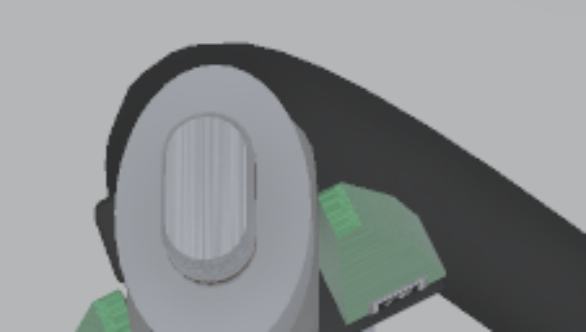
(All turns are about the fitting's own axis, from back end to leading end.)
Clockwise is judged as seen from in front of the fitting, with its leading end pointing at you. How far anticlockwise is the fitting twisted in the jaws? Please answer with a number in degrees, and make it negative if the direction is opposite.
-25
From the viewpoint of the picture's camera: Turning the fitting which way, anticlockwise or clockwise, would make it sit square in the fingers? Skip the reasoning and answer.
anticlockwise
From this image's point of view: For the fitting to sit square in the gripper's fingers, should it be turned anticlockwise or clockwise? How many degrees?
25 degrees anticlockwise
